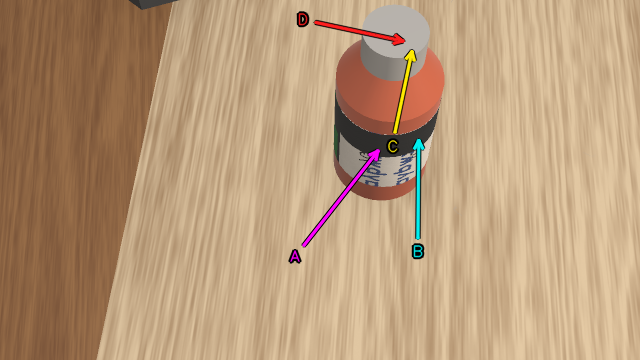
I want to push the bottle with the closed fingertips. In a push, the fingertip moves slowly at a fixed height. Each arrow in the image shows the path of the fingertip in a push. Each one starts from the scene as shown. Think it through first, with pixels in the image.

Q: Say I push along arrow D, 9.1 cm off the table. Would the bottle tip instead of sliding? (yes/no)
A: Center of mass: (385, 111)
Path: (315, 22) to (402, 41)
The push is 9.1 cm up, and the edge of the base is 2.4 cm past the center of mass.
Tipping takes table friction over about 0.3, and most tables have more.
Answer: yes

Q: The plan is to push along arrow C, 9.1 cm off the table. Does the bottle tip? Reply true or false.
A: Center of mass: (385, 111)
Path: (395, 132) to (411, 51)
The push is 9.1 cm up, and the edge of the base is 2.4 cm past the center of mass.
Tipping takes table friction over about 0.3, and most tables have more.
Answer: true
